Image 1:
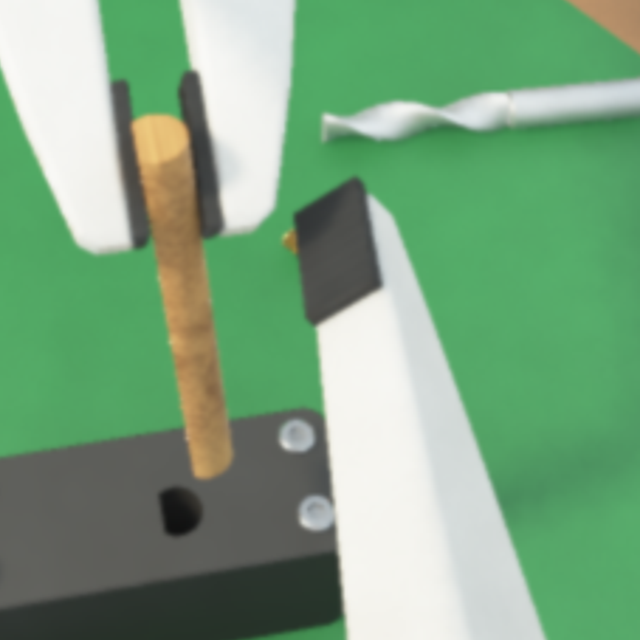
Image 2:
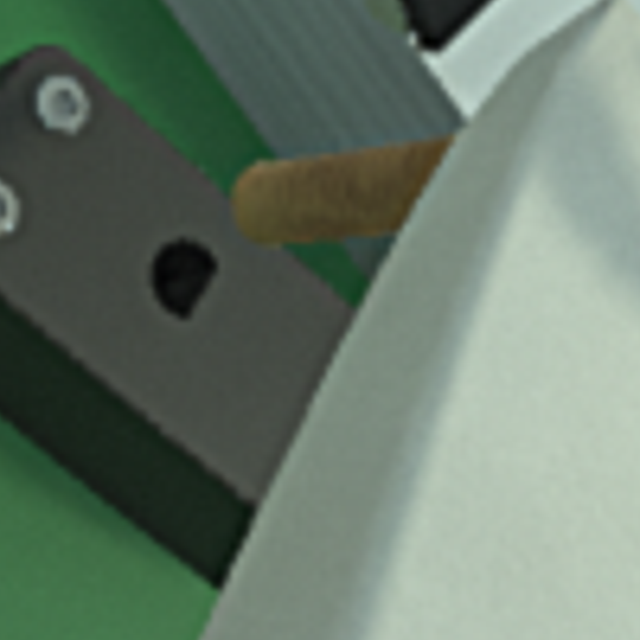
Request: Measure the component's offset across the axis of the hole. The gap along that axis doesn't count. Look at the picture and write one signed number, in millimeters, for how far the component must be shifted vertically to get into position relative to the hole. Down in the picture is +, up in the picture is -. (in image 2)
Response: +4.6 mm
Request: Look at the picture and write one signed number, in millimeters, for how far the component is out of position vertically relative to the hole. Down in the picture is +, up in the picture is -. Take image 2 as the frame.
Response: -4.6 mm
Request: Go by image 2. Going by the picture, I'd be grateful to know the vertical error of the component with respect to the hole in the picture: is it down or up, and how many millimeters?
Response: Up, 4.6 mm
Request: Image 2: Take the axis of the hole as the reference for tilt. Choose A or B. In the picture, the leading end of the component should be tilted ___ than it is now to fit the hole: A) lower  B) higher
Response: A
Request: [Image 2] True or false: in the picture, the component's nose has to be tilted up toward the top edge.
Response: False
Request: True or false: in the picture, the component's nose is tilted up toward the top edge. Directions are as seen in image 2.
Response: True
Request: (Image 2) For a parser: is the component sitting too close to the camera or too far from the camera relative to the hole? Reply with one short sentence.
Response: It is too close to the camera.
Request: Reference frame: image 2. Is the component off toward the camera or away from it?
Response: toward
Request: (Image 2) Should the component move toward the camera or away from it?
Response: away
